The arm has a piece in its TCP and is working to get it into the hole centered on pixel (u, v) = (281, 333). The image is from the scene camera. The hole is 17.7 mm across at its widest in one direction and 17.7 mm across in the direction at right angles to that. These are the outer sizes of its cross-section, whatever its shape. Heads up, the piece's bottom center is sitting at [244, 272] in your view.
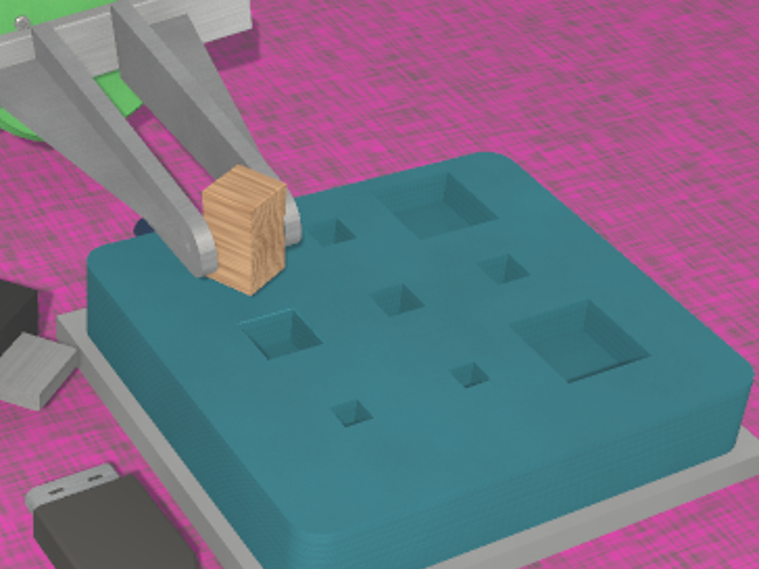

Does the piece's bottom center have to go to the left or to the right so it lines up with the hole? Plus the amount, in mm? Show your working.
Bottom at [244, 272], hole at [281, 333]
Gap along the axis ≈ 14.1 mm
Pushed straight in, it lands at [241, 312]
Its miss has a component of 41.1 px to the left
Scale that way ≈ 3.55 px/mm
Offset = 41.1 / 3.55 = 11.6 mm
So: Right, 11.6 mm
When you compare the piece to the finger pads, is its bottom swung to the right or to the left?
Left
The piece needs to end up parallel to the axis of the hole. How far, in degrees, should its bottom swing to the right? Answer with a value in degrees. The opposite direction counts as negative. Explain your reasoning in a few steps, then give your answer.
Bottom at [244, 272]
20 mm back along its center line: [244, 213]
If it were straight, that would be at [247, 212]
The difference has a component of 3.2 px to the left
At about 3.68 px/mm, that's 3.2 / 3.68 = 0.9 mm
Its upper end leans asin(0.9 / 20) = 3° that way, so its bottom points to the right
So: -3
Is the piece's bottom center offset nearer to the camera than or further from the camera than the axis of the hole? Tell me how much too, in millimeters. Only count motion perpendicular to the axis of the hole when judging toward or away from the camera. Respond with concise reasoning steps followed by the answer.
Bottom at [244, 272], hole at [281, 333]
Gap along the axis ≈ 14.1 mm
Pushed straight in, it lands at [241, 312]
Its miss has a component of 17.7 px further from the camera
Scale that way ≈ 2.13 px/mm
Offset = 17.7 / 2.13 = 8.3 mm
So: Further, 8.3 mm
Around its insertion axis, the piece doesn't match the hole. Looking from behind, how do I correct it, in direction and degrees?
Clockwise by 26°
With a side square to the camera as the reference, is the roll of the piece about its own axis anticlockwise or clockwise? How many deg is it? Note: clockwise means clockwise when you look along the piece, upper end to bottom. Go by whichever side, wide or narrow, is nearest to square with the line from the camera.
Clockwise, 36 degrees
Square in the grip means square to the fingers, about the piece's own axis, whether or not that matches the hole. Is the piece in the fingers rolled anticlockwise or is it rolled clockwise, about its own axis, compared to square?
Anticlockwise
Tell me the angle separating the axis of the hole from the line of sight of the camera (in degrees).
53 degrees
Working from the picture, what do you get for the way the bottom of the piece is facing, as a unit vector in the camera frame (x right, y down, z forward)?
[-0.06, 0.79, 0.61]
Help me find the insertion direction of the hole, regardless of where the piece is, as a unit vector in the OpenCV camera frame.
[-0.11, 0.81, 0.58]
